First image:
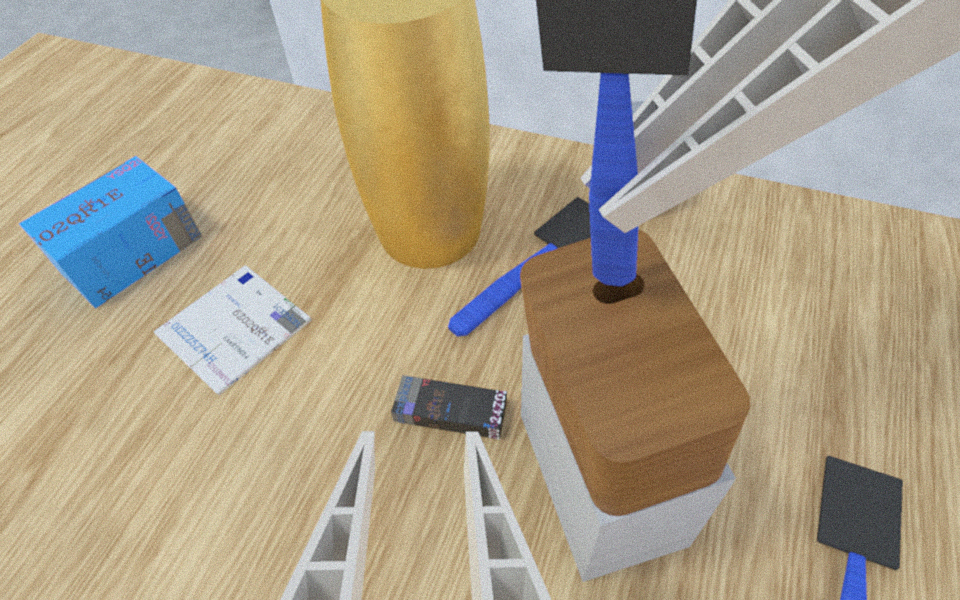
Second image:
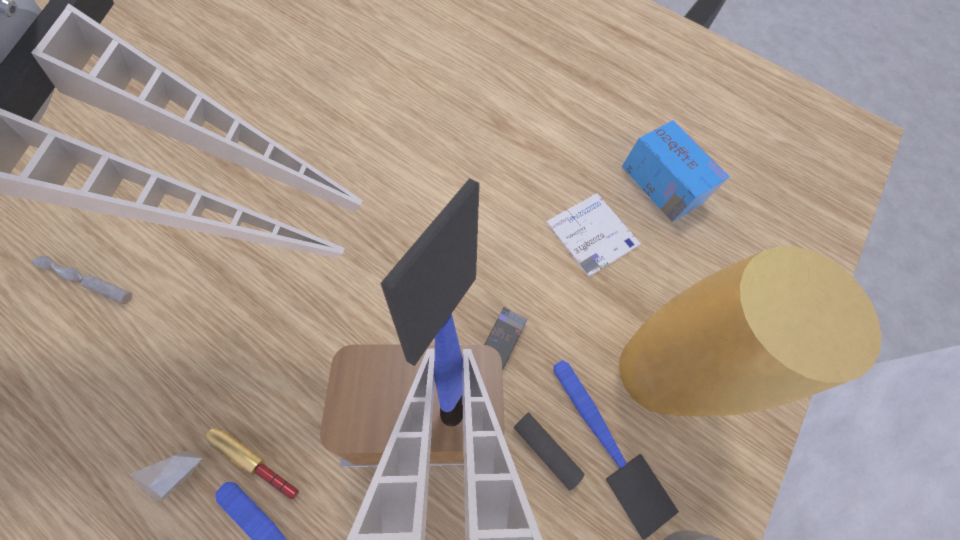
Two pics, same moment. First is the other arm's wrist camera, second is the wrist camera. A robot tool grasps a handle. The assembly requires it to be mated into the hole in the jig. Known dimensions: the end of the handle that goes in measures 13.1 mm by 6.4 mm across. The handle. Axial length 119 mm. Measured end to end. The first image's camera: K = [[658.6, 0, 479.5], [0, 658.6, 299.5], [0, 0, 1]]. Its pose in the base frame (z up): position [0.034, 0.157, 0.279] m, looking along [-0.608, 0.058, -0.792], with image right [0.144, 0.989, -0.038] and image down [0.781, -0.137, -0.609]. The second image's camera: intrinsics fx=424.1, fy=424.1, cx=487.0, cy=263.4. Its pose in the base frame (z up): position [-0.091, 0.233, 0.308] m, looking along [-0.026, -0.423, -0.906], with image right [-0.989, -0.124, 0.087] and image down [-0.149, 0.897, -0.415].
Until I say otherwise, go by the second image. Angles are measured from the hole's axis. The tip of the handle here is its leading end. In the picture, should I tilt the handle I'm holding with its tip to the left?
Yes
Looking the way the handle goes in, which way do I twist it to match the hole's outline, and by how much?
Counterclockwise, 31.7°
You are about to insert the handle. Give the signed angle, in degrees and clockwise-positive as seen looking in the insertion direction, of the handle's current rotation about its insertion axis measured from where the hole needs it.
+31.7°
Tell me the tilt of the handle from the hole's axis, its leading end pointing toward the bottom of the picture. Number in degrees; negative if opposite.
2.4
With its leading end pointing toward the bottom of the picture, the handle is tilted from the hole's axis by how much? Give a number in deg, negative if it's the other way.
2.4
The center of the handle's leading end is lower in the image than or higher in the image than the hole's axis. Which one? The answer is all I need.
higher
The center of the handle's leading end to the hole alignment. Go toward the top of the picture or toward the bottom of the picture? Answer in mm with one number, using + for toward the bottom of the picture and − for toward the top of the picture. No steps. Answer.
2
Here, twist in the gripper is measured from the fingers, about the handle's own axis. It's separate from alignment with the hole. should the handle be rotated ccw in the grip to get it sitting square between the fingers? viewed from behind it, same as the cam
yes
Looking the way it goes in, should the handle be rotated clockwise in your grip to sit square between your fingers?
No
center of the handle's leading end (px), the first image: [614, 280]
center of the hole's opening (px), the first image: [618, 287]
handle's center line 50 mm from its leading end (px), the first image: [614, 166]
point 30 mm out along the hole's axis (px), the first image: [621, 223]
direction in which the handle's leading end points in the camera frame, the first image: [0.17, 0.53, 0.83]
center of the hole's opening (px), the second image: [451, 406]
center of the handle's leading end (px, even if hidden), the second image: [451, 399]
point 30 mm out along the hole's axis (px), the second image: [452, 388]
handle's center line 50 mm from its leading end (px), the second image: [447, 356]
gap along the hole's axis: 5 mm
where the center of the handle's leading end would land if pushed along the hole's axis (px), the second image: [451, 402]
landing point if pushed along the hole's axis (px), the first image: [613, 289]
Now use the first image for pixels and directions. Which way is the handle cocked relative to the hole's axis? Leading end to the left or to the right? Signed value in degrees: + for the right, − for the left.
1.2
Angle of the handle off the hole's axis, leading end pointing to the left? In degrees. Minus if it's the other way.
-1.2
